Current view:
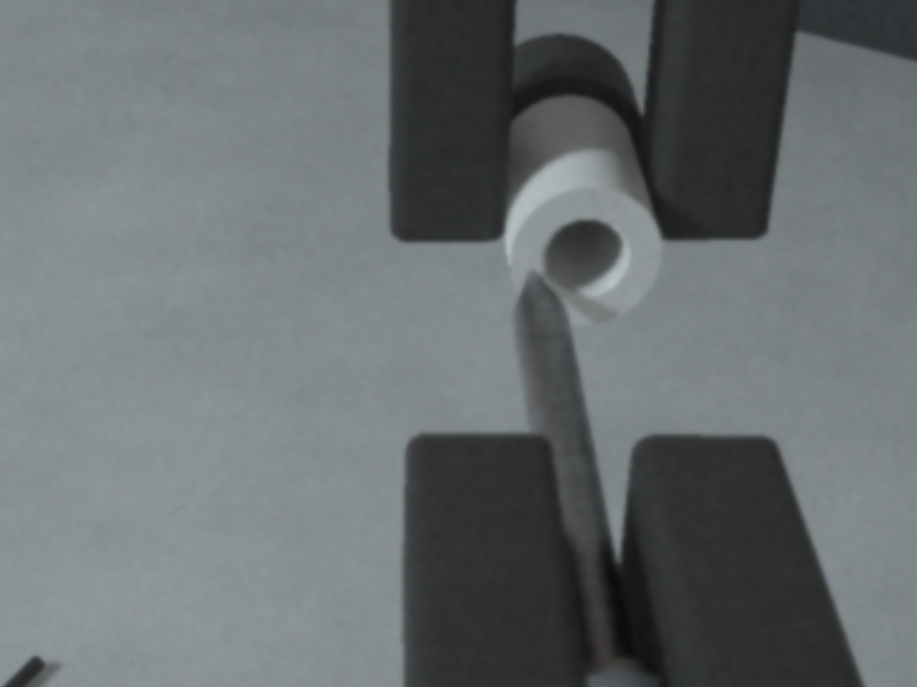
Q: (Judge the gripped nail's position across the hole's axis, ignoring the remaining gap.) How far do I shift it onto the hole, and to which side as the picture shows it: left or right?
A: 4.5 mm to the right

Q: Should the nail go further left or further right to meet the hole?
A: right

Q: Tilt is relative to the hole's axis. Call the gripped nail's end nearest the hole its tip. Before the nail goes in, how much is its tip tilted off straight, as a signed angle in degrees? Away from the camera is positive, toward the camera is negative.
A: -4.4°
